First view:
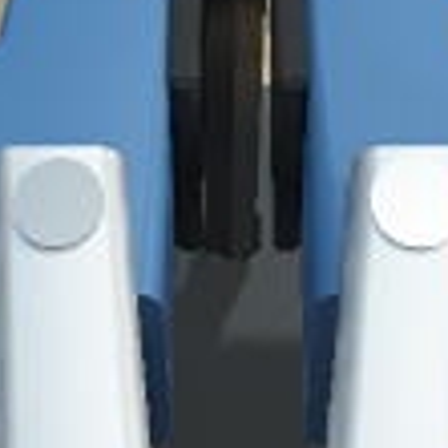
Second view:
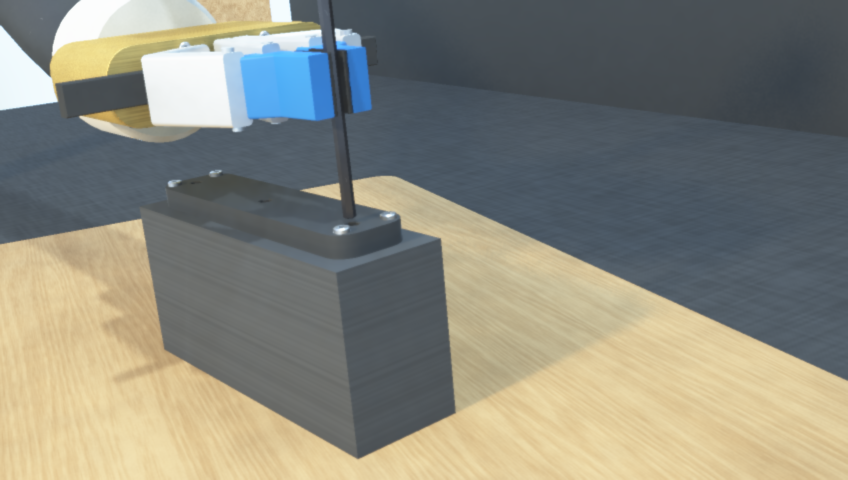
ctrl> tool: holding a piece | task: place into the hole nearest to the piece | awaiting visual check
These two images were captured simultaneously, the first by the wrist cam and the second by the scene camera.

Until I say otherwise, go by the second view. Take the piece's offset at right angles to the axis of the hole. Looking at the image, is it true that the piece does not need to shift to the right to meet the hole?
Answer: No
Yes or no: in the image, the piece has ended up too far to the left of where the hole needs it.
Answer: Yes
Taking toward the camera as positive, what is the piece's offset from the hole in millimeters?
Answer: -1 mm
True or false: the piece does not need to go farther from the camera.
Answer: True
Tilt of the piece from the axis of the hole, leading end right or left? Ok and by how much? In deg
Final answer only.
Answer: 0°
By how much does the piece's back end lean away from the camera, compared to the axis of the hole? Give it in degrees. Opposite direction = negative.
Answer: -1
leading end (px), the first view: (230, 235)
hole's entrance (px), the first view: (230, 232)
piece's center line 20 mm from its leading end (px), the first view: (233, 115)
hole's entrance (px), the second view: (352, 223)
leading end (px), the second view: (349, 217)
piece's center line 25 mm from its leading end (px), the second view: (341, 146)
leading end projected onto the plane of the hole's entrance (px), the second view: (350, 223)
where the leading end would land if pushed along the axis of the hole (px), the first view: (230, 247)
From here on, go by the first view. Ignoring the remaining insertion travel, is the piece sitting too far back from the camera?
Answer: No.
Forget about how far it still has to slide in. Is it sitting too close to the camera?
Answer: Yes
